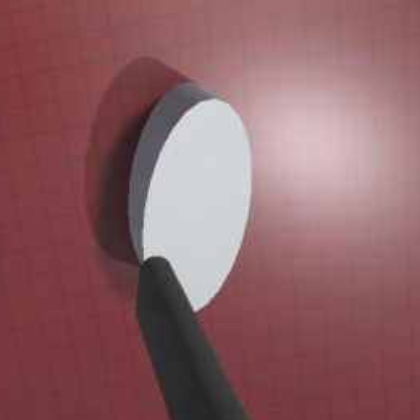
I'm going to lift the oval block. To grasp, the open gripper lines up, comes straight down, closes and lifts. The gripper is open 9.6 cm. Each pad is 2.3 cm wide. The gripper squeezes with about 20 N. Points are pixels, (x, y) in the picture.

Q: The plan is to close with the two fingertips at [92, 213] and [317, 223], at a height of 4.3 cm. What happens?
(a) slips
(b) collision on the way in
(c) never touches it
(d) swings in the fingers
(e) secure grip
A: c
